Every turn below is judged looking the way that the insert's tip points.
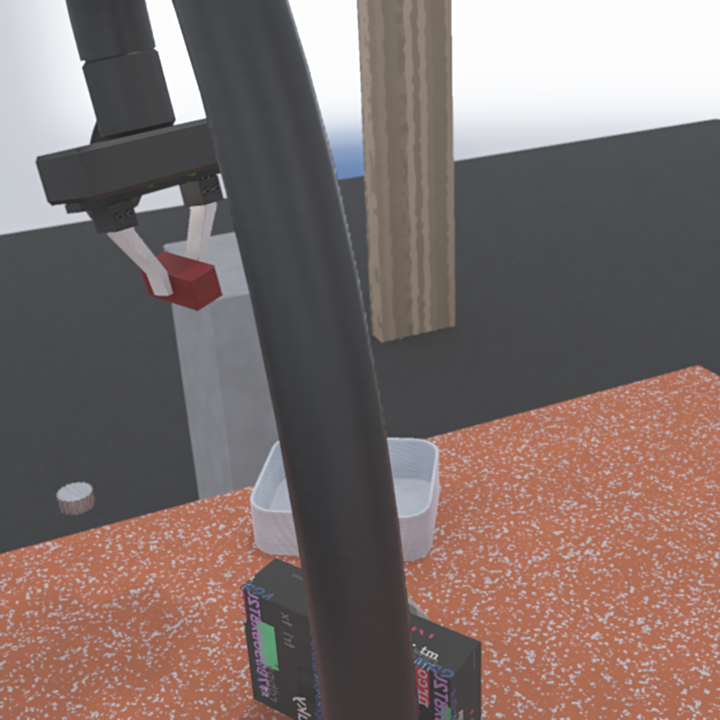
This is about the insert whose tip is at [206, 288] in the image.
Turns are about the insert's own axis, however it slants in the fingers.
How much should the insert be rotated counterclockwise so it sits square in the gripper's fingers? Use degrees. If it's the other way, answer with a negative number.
10
